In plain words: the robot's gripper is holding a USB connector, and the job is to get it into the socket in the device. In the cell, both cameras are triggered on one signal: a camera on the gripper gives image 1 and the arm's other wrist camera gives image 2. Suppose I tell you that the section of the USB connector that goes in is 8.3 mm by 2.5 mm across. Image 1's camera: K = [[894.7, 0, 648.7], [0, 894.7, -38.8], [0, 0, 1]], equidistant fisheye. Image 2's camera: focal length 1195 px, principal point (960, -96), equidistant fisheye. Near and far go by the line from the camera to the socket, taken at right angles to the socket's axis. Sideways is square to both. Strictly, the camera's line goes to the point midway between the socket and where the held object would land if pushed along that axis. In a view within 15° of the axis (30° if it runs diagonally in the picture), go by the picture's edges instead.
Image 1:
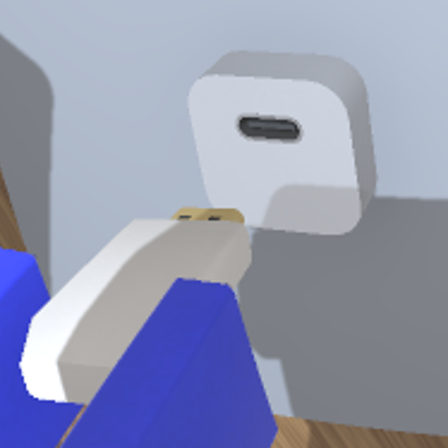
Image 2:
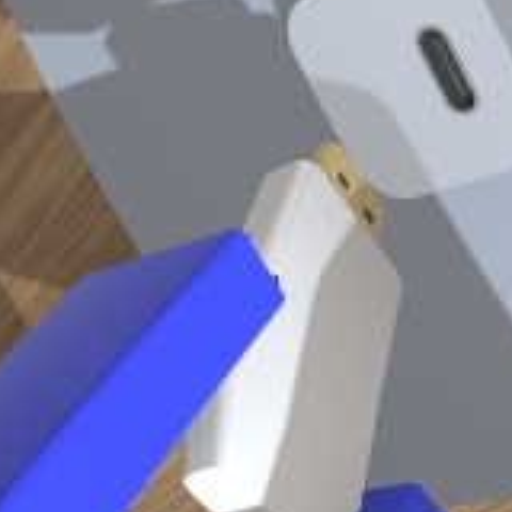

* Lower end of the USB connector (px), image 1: (210, 217)
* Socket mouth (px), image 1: (268, 128)
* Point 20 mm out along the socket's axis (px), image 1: (204, 210)
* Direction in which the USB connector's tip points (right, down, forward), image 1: [-0.15, -0.09, 0.98]
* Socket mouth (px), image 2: (446, 70)
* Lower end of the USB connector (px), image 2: (351, 180)
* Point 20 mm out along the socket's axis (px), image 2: (356, 173)
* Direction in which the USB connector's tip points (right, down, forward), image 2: [-0.25, -0.35, 0.90]
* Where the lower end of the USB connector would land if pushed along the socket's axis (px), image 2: (441, 77)
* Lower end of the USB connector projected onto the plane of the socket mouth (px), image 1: (273, 135)

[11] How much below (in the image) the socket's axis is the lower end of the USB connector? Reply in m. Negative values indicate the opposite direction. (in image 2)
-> 0.0000

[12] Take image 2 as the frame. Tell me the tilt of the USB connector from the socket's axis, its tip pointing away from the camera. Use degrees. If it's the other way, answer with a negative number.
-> 8

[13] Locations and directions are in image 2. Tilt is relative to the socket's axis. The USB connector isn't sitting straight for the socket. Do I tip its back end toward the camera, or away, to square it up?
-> Away

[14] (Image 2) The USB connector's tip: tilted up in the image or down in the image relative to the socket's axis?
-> Up

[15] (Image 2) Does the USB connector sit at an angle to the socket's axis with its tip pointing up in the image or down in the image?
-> Up

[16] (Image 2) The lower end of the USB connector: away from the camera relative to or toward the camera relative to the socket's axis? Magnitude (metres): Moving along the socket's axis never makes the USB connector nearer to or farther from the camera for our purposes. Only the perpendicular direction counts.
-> Away, 0.0011 m

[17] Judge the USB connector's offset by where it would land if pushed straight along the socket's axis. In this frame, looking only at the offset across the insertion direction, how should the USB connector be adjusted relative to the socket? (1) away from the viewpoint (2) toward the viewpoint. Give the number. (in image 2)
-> 2
